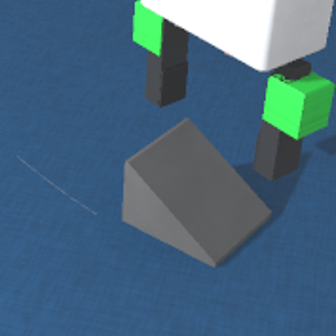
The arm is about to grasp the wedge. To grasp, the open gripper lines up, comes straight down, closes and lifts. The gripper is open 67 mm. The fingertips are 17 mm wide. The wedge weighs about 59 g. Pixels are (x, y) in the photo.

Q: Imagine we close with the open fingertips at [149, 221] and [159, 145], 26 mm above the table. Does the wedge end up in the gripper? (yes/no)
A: no
